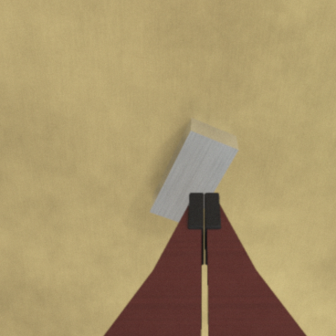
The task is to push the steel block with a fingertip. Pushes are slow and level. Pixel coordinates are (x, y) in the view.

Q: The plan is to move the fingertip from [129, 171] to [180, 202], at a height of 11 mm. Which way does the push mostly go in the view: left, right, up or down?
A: right

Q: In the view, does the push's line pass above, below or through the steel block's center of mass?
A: Below it

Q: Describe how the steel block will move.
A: It slides, and turns counterclockwise by about 35° (seen from above).
